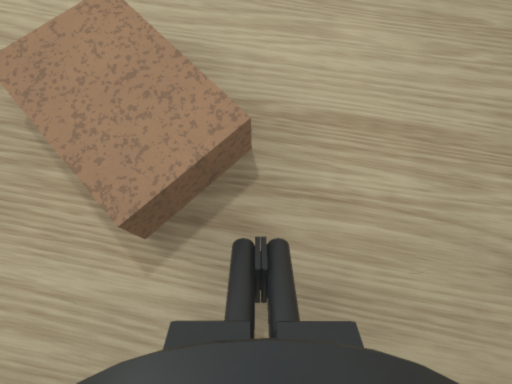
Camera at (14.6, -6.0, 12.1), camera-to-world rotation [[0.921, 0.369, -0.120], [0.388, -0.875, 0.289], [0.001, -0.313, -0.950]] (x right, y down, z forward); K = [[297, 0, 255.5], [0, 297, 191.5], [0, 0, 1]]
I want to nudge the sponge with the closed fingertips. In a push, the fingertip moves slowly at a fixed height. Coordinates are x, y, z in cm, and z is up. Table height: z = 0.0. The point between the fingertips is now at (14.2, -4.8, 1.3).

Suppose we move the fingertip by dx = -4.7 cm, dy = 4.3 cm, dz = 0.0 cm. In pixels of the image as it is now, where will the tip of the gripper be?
(197, 113)

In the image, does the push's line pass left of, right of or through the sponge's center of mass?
Right of it

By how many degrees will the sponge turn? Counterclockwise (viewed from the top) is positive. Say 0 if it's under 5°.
16

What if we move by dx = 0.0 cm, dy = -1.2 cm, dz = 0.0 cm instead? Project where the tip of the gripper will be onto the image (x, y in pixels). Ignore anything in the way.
(247, 285)

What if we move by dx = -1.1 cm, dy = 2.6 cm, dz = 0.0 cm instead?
(259, 180)
